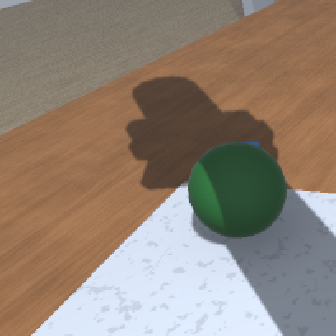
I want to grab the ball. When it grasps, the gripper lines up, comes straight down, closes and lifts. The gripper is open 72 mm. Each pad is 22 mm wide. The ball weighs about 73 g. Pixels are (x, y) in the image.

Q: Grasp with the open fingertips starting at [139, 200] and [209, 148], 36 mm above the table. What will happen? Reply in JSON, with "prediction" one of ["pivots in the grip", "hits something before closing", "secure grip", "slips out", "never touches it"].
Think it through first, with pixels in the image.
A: Way in: clear.
Between the pads: nothing. They close 6 mm to the side of it.
Answer: {"prediction": "never touches it"}
